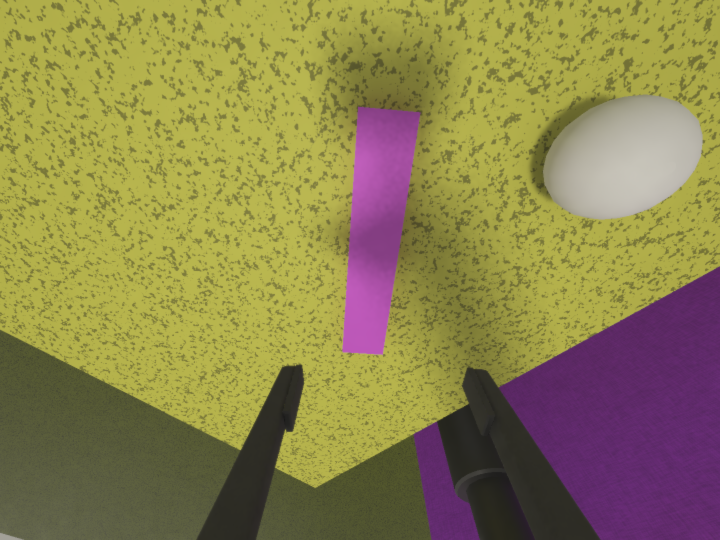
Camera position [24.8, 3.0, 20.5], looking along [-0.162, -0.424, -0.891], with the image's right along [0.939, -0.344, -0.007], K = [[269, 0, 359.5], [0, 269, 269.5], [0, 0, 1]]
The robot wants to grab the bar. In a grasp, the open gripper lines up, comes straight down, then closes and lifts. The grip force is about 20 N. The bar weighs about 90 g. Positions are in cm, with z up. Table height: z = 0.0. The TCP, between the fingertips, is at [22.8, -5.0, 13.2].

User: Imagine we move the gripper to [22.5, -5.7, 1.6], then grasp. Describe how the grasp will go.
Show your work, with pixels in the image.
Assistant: Open fingertips: [332, 261] and [411, 262]
Their height above the table: 1.6 cm
Way in: clear.
Between the pads: nothing. They close 0.3 cm short of it.
Answer: The fingers miss it, and close on air.

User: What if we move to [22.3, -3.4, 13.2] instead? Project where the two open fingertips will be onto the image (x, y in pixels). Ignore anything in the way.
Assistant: [272, 346] and [442, 349]

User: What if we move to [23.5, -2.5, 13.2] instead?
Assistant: [289, 318] and [470, 321]

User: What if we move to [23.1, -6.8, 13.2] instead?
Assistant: [330, 402] and [480, 405]

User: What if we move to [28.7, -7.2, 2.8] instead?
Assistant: [418, 260] and [502, 262]
